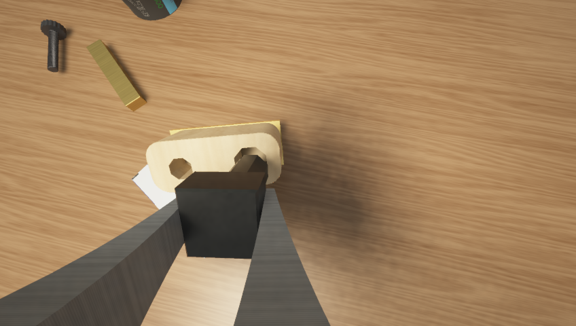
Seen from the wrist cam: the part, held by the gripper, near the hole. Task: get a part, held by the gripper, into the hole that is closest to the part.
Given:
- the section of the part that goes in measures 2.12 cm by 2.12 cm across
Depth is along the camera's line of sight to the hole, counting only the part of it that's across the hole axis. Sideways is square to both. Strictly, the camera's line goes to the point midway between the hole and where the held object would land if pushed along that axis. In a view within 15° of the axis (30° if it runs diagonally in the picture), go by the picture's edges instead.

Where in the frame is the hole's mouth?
(250,162)
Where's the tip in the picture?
(252,169)
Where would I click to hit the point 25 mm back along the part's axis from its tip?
(242,185)
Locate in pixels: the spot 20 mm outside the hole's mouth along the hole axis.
(246,173)
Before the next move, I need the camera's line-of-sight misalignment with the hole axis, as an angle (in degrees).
21
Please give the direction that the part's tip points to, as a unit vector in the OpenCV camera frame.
[0.06, -0.33, 0.94]
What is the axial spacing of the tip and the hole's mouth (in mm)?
8.4
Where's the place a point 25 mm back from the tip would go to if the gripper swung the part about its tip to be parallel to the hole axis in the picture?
(246,186)
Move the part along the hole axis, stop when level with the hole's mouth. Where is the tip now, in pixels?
(253,165)
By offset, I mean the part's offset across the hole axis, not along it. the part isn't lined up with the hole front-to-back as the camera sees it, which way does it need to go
forward, toward the camera
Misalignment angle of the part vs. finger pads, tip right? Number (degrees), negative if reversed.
4
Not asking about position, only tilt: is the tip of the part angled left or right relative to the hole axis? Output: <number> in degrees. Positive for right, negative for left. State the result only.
4
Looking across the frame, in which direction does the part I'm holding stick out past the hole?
To the right.
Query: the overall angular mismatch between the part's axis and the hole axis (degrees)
4
